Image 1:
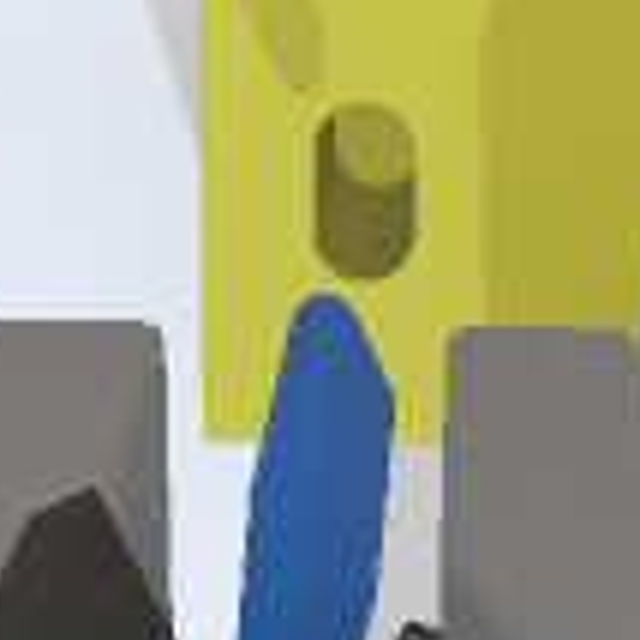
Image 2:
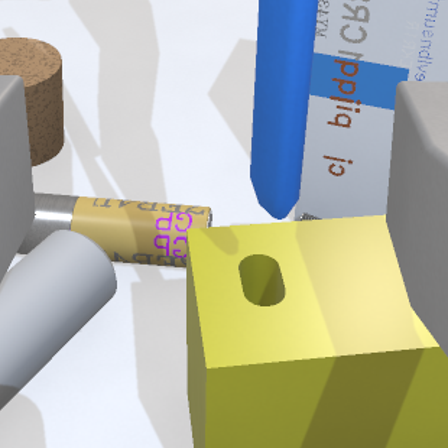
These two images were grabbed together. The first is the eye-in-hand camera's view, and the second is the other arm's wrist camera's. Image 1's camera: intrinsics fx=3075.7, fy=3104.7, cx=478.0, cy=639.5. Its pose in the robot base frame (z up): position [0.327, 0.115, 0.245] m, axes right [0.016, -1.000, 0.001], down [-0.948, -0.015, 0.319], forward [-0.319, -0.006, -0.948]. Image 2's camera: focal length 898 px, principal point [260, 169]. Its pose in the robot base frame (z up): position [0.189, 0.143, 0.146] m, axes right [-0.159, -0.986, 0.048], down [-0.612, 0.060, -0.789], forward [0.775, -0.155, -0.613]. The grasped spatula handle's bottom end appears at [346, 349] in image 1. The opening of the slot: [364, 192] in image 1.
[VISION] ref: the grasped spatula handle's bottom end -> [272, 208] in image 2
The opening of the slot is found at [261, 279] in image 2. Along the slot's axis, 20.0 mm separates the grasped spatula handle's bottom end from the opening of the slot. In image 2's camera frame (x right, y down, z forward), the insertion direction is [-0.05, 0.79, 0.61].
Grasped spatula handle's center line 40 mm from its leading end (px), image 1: [313, 543]
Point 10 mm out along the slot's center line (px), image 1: [358, 222]
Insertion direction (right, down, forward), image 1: [0.00, -0.32, 0.95]
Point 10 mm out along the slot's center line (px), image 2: [265, 233]
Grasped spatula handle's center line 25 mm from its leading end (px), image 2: [284, 55]
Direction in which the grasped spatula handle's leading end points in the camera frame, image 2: [-0.05, 0.79, 0.61]
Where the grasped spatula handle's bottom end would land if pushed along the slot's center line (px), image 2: [265, 305]
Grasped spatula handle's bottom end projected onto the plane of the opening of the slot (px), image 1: [358, 279]
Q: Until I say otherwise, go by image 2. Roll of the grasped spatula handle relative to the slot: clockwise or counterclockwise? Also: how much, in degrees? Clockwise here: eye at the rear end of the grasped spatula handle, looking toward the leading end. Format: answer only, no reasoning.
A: Counterclockwise, 26.2°
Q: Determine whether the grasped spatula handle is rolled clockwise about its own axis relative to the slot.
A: No
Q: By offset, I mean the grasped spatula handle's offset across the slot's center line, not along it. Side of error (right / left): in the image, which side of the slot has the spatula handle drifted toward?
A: Right
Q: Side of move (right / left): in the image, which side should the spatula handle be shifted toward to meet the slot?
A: Left
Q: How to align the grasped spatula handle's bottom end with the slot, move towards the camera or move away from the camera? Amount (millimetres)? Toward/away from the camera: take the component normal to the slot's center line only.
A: Away, 6 mm
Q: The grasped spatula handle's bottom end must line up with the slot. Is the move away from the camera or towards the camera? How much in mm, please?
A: Away, 6 mm
